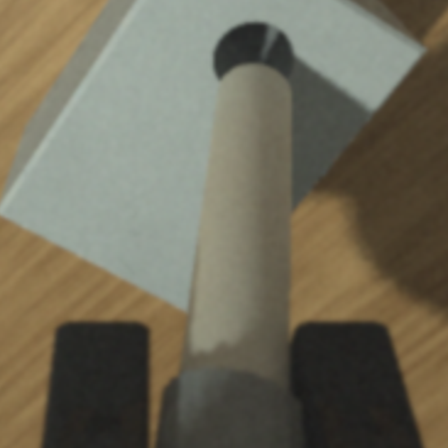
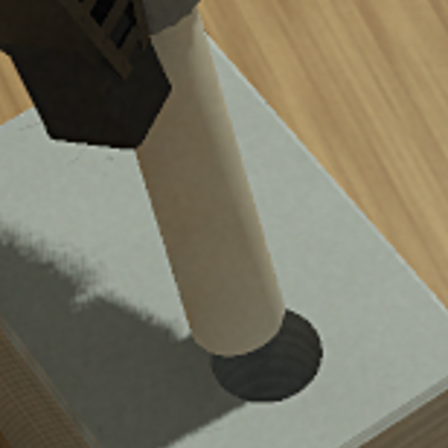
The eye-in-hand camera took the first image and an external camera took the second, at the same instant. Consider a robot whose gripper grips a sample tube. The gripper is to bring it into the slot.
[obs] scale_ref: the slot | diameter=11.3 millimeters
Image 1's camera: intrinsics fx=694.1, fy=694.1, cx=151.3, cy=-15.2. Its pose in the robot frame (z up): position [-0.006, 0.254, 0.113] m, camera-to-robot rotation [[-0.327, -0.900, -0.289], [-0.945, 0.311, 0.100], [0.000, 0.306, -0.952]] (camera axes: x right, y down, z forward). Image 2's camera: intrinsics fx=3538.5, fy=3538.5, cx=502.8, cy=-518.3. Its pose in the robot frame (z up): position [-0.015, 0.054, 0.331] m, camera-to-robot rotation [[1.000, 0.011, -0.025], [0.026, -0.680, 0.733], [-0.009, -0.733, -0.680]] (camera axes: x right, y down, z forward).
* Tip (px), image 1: [254, 89]
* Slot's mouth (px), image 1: [253, 59]
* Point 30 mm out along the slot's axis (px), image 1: [297, 188]
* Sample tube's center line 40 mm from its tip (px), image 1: [232, 399]
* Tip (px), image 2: [240, 325]
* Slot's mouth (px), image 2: [266, 354]
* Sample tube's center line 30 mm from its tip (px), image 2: [168, 88]
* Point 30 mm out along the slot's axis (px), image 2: [249, 174]
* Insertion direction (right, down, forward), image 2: [0.01, 0.73, 0.68]
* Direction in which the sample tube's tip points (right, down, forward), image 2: [0.19, 0.87, 0.46]
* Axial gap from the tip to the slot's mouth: 3.4 mm
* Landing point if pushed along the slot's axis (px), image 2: [242, 344]
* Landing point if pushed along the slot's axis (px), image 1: [251, 78]
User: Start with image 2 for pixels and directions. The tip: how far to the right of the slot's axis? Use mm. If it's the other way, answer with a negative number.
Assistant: -2.3
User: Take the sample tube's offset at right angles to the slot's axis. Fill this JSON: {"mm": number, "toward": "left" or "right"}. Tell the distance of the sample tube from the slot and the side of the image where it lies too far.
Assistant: {"mm": 2.3, "toward": "left"}
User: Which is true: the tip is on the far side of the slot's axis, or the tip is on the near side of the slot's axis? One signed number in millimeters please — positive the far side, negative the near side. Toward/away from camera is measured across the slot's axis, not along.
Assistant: 1.5
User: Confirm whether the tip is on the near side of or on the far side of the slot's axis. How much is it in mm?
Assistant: Far side, 1.5 mm
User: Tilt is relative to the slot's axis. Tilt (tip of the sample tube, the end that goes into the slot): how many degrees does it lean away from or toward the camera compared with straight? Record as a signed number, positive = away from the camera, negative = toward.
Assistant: -16°
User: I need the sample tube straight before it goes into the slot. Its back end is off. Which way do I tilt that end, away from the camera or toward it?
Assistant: Toward the camera.
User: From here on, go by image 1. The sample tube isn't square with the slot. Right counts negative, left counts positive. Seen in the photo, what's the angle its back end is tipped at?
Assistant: 14°
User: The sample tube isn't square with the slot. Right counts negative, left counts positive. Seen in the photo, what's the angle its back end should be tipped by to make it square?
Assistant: -14°
